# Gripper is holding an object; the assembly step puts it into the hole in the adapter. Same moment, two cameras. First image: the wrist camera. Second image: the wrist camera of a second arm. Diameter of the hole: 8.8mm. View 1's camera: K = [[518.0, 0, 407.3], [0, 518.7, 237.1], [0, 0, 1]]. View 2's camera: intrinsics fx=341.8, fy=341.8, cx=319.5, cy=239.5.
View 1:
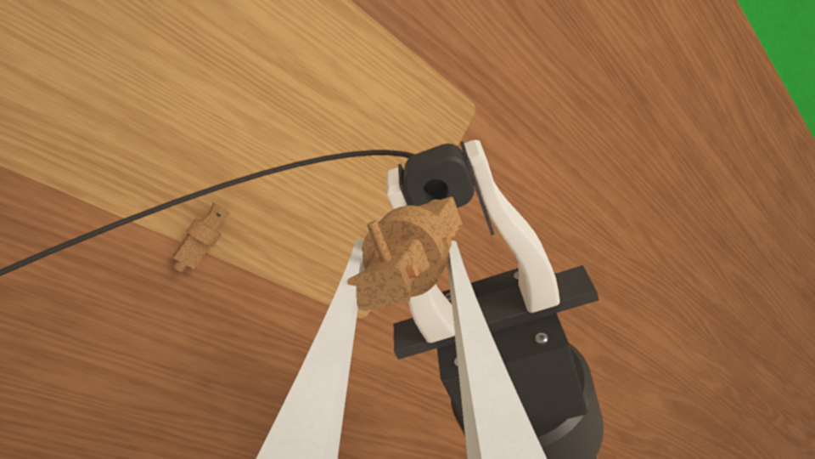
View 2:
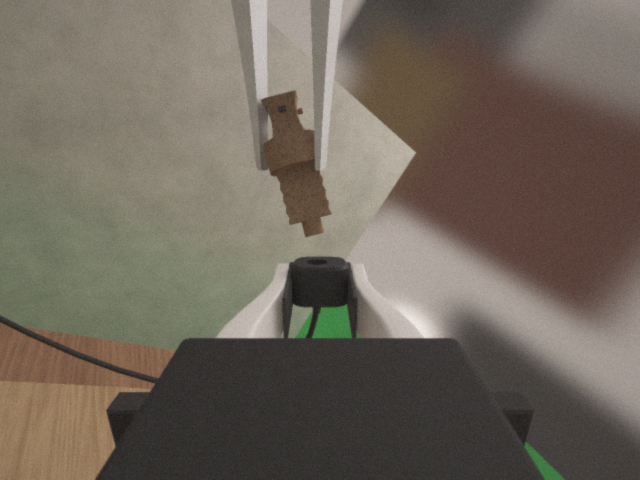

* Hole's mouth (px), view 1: (435, 191)
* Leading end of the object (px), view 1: (437, 210)
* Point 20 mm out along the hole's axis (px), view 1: (438, 215)
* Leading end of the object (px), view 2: (314, 235)
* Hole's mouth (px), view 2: (316, 261)
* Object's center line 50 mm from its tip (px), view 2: (282, 111)
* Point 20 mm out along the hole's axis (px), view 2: (316, 213)
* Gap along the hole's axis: 11.6 mm
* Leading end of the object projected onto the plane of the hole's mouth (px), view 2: (314, 263)
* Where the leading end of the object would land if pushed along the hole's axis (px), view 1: (435, 196)

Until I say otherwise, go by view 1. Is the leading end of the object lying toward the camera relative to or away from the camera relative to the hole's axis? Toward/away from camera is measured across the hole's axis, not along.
Away

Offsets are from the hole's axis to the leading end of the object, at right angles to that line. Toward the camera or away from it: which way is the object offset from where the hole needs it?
Away

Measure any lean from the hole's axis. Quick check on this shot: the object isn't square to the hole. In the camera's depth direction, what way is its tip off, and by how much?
Away from the camera, 6°

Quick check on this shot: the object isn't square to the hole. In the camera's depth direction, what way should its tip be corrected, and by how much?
Toward the camera, 6°

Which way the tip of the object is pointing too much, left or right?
It points too much to the right.

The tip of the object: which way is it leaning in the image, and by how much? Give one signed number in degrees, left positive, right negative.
-16°

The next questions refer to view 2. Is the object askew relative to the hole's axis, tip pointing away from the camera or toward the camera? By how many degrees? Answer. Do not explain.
Toward, 10°
